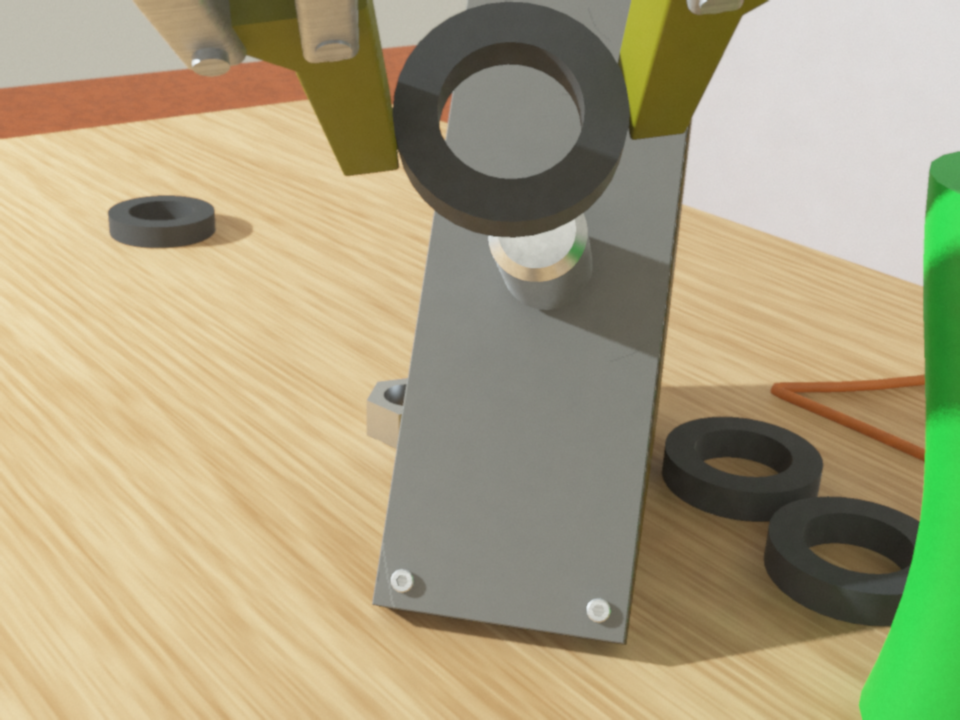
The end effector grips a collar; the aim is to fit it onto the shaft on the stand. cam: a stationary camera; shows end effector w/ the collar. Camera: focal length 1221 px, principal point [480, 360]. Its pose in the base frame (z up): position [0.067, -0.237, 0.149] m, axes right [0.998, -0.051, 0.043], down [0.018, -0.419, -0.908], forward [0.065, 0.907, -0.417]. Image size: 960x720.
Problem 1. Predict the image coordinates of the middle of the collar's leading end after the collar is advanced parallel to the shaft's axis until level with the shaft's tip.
[522, 173]
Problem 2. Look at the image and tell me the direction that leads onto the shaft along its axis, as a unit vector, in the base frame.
[0.20, 0.80, -0.57]
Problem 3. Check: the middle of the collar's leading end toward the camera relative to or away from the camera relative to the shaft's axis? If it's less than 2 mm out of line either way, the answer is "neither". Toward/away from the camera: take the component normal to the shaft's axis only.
Away
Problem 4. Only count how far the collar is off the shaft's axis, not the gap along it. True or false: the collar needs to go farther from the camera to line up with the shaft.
False
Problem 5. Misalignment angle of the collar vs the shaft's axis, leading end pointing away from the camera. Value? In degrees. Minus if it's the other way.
0
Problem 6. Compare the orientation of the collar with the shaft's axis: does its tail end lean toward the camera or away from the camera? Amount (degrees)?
0 degrees
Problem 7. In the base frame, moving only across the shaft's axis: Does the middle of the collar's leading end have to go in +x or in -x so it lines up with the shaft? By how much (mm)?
+x, 2 mm
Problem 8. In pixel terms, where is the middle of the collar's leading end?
[510, 129]
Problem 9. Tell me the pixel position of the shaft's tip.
[536, 230]
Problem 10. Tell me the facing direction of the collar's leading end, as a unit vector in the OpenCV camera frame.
[0.01, 0.22, 0.97]
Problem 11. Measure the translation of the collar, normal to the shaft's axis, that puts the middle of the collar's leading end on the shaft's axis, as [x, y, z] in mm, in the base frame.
[2.5, -6.8, -8.6]
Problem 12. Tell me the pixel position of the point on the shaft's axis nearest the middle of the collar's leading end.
[525, 192]
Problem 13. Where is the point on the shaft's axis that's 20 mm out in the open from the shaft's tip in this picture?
[526, 195]
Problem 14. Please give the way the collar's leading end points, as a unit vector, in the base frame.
[0.08, 0.79, -0.61]
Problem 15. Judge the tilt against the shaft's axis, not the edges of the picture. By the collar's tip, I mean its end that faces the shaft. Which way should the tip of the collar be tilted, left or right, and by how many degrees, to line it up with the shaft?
Right, 7 degrees
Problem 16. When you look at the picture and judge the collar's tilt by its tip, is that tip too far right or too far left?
The tip is too far left.
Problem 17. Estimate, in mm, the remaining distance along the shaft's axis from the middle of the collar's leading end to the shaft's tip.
21 mm
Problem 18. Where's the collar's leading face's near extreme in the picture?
[540, 234]
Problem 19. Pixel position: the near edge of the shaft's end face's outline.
[547, 266]
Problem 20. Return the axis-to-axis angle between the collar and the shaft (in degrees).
7 degrees
